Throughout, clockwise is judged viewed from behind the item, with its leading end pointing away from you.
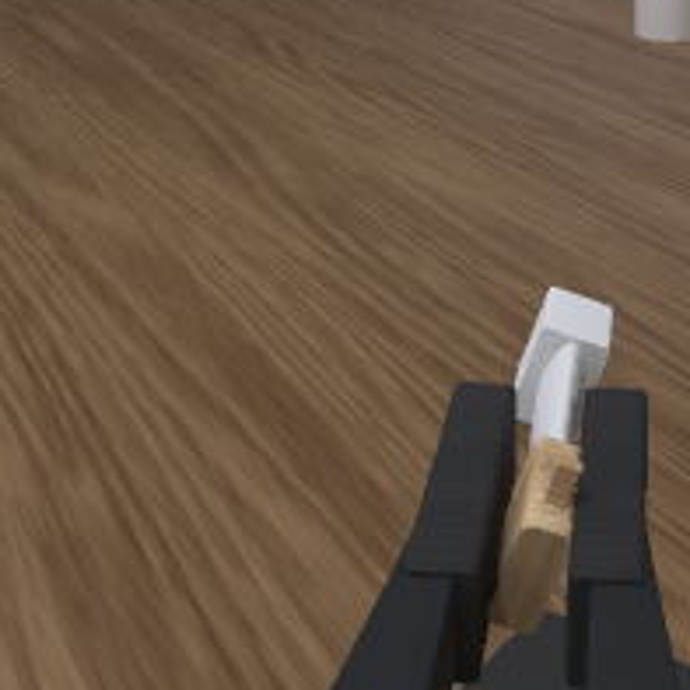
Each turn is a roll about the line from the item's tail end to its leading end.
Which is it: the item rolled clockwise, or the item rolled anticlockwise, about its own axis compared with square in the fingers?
clockwise
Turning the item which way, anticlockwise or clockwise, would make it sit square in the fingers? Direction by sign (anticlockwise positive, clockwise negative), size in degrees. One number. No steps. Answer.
18.7
